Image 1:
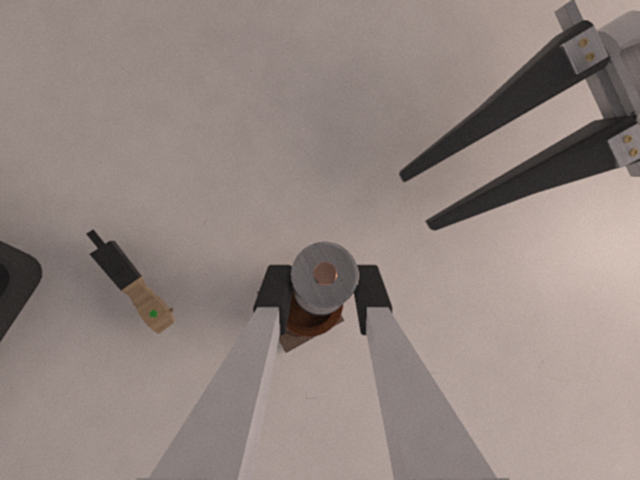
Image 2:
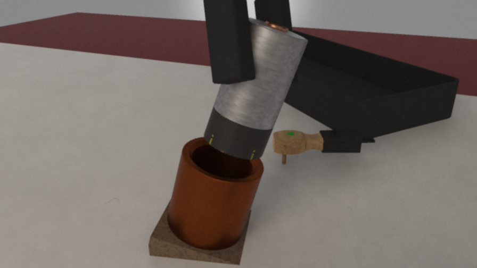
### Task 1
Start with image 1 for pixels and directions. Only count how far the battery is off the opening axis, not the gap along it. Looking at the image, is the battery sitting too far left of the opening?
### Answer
No
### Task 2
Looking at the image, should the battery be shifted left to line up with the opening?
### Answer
Yes
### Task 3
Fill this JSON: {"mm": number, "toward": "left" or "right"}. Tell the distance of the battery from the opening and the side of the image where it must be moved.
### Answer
{"mm": 3.3, "toward": "left"}
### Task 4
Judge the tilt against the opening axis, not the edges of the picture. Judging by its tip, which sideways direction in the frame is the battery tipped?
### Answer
Right
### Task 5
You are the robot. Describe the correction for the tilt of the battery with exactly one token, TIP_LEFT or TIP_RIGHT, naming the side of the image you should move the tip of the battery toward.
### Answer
TIP_LEFT
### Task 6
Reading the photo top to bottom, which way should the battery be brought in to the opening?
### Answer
Toward the bottom
